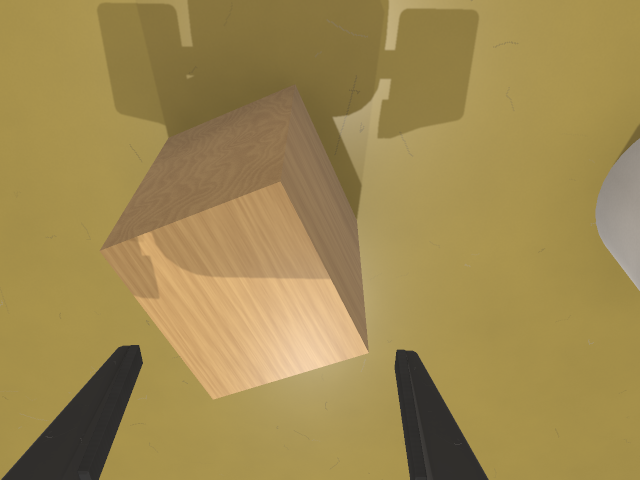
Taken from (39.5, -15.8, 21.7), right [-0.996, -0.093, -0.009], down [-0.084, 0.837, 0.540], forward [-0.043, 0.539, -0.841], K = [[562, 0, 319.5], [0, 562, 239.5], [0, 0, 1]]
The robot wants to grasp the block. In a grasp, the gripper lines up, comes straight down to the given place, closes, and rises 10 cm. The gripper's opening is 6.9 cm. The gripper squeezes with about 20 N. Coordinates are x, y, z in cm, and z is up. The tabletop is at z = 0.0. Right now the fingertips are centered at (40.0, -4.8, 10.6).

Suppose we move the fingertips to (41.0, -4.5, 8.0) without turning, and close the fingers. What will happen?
It's held firmly, and lifts cleanly.

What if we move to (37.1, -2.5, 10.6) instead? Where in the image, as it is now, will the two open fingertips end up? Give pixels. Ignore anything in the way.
(244, 415) and (477, 420)

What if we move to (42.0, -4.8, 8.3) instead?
(94, 295) and (320, 299)

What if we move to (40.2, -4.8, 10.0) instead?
(140, 337) and (386, 342)

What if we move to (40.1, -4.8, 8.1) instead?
(159, 296) and (382, 300)
